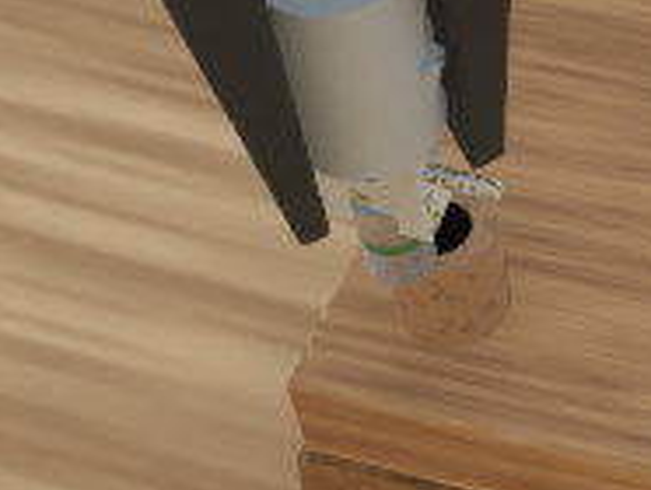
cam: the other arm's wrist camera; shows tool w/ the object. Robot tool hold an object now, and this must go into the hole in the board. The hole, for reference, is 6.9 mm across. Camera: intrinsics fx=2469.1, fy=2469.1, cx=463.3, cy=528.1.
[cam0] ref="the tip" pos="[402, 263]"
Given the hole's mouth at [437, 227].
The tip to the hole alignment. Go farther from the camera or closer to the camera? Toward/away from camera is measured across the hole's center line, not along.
farther
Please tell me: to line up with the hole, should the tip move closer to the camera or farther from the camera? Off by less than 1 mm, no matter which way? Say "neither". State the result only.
farther
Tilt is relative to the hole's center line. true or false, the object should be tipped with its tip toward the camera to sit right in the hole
true
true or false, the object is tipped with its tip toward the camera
false
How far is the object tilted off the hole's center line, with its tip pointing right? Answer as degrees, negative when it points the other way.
-1
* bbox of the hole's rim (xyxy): [401, 200, 472, 255]
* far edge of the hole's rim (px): [430, 201]
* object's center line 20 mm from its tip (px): [373, 143]
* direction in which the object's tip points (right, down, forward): [0.11, 0.42, 0.90]
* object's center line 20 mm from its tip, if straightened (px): [364, 118]
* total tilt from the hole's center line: 8°
